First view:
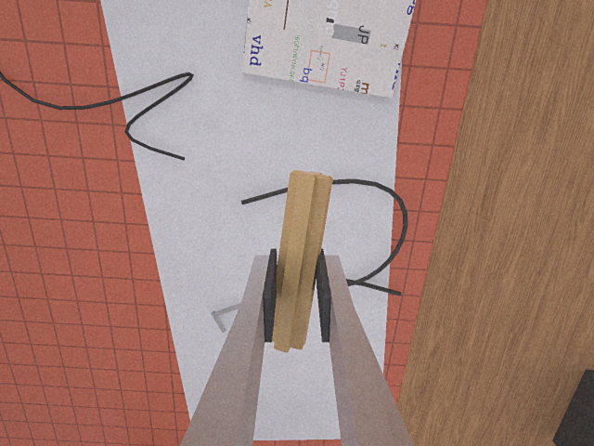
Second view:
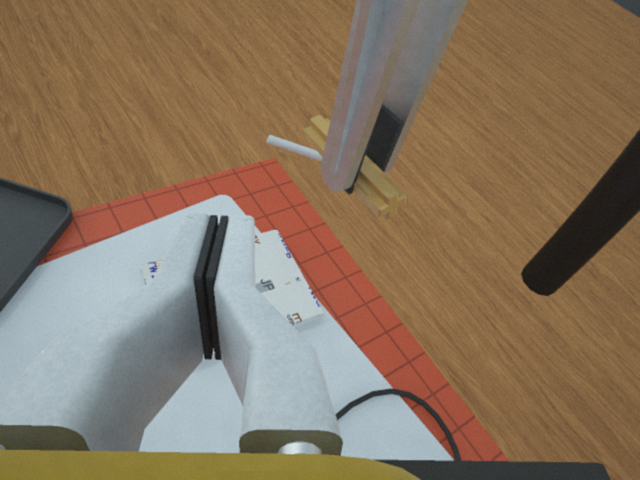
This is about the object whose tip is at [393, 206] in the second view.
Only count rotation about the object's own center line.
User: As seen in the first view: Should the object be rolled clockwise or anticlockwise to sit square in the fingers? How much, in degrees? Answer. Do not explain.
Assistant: Anticlockwise, 16 degrees

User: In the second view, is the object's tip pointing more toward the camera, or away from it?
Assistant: Toward

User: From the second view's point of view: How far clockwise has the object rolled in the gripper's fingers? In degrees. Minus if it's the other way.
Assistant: -16

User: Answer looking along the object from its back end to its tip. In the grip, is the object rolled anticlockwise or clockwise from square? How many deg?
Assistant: Clockwise, 16 degrees
